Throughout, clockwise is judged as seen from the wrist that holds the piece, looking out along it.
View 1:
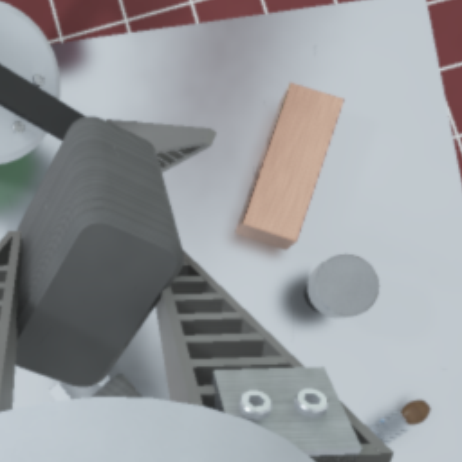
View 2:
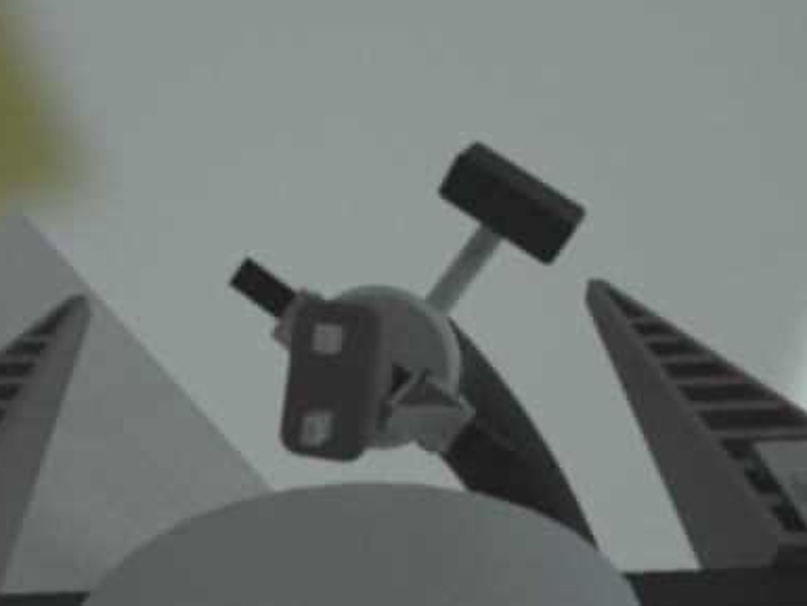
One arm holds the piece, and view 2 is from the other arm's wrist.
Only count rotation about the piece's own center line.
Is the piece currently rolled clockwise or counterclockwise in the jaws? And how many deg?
clockwise, 27.9 degrees
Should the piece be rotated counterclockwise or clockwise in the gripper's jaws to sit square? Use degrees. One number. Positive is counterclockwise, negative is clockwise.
27.9
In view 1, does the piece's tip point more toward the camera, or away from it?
away
